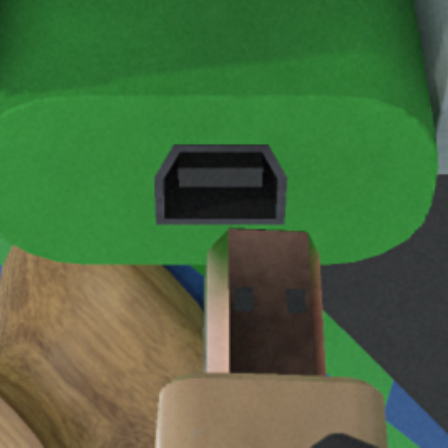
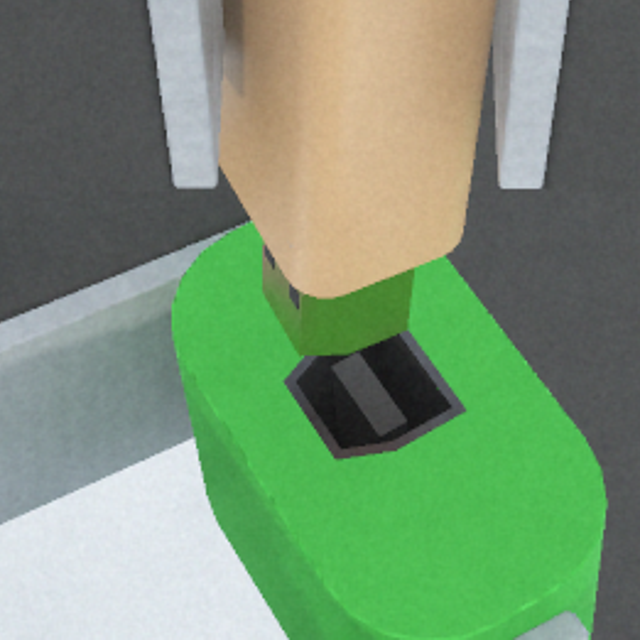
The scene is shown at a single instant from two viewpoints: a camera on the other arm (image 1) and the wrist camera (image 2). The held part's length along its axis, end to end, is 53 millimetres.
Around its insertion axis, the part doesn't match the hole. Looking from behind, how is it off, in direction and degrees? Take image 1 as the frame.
Clockwise by 4°
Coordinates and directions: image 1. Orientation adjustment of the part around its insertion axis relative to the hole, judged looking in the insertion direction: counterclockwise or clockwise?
counterclockwise
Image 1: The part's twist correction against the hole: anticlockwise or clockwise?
The twist correction is anticlockwise.
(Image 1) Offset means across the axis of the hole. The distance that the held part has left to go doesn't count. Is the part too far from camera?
No
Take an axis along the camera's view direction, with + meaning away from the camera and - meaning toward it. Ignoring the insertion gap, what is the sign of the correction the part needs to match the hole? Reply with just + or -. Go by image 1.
+
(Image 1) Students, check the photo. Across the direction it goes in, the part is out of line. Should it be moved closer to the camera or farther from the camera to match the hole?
Farther
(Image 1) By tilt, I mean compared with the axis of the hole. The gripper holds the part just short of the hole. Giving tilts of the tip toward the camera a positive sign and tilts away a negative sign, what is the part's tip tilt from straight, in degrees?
+6°
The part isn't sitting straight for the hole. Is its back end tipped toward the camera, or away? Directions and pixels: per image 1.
Away
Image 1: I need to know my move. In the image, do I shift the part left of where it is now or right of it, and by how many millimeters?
Left of it, 3.0 mm
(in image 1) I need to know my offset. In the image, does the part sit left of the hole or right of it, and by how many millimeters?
Right of it, 3.0 mm
